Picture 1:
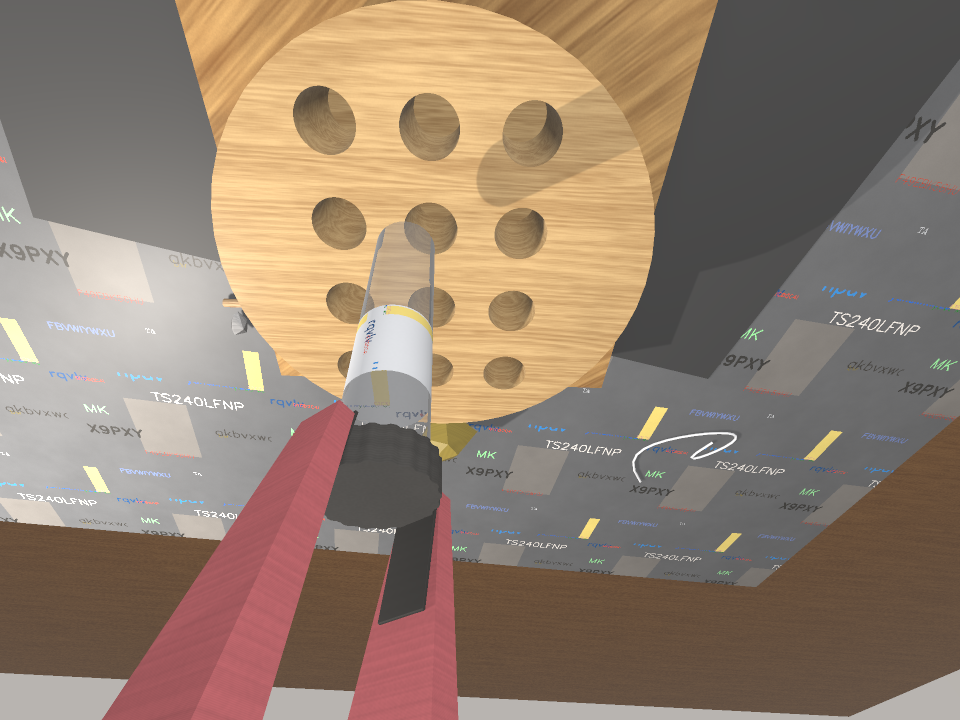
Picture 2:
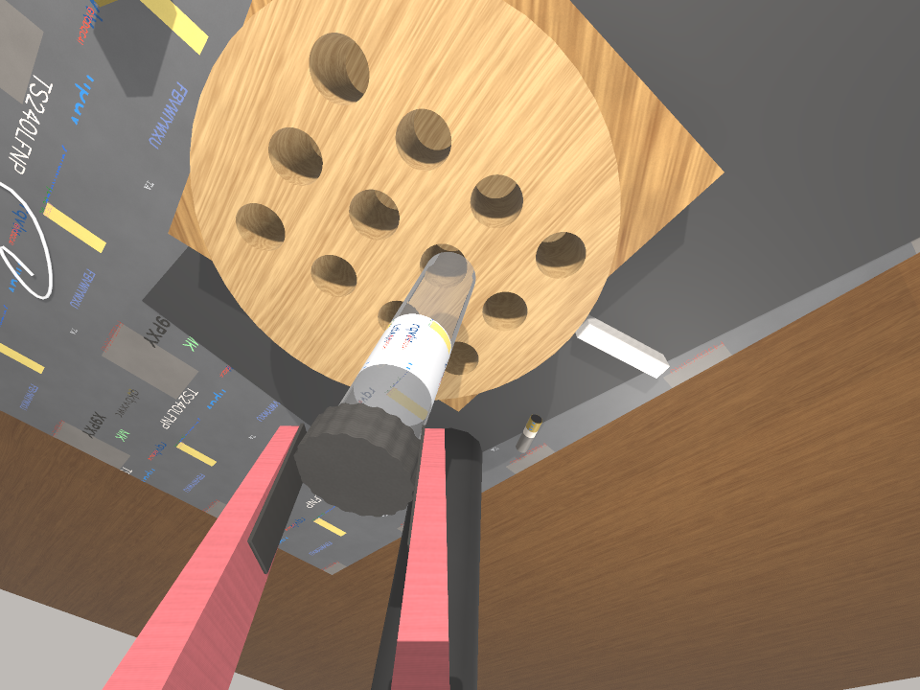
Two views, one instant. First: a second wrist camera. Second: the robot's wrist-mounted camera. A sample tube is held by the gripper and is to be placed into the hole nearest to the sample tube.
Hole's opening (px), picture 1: [430, 229]
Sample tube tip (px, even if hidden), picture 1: [406, 247]
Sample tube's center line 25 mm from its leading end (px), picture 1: [402, 276]
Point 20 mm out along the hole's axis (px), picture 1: [427, 244]
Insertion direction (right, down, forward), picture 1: [-0.01, -0.61, 0.79]
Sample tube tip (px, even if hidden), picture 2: [450, 275]
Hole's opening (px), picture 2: [443, 266]
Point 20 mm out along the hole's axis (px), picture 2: [439, 282]
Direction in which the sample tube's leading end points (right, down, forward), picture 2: [0.18, -0.55, 0.81]
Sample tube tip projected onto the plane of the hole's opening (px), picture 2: [454, 255]
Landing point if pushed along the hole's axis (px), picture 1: [412, 226]
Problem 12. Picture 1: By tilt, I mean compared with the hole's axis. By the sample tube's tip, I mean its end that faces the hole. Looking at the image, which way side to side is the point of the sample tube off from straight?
Left
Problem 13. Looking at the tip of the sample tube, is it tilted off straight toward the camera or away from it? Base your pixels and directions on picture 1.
Toward
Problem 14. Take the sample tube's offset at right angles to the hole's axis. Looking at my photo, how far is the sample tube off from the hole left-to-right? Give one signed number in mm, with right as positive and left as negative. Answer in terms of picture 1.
-9 mm
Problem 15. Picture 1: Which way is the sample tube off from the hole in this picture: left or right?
left
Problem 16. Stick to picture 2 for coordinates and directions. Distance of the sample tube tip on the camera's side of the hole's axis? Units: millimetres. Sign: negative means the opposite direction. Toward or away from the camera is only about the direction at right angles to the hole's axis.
+8
